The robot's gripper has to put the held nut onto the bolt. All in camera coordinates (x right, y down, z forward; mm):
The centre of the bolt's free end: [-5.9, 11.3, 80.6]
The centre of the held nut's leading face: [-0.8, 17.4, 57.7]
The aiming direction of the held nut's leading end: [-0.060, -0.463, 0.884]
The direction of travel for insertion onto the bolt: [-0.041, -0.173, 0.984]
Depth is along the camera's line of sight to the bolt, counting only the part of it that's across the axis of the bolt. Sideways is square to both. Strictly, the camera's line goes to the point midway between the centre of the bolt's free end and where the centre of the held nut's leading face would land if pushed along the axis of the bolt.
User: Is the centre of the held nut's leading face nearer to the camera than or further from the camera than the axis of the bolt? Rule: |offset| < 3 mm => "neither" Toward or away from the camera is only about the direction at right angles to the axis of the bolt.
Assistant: neither
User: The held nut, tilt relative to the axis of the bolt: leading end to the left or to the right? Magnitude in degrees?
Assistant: 2° left
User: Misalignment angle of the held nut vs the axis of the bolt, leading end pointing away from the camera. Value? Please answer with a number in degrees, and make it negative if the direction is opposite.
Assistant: -18
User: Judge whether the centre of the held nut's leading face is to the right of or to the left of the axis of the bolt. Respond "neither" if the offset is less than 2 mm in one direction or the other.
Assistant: right
